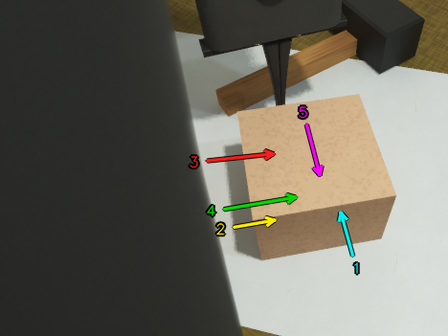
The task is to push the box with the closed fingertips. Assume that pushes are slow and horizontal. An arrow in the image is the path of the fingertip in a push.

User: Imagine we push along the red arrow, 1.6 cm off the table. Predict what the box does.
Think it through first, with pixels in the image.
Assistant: The push goes from [207, 160] to [273, 153].
In the image, it goes mostly right.
The center of mass is at [310, 176]. Projected to the push's height, it's at [310, 189].
The push's line passes above the center of mass.
Pushing right, above the center of mass, turns it clockwise.
Answer: It slides, and turns clockwise by about 15° (seen from above).
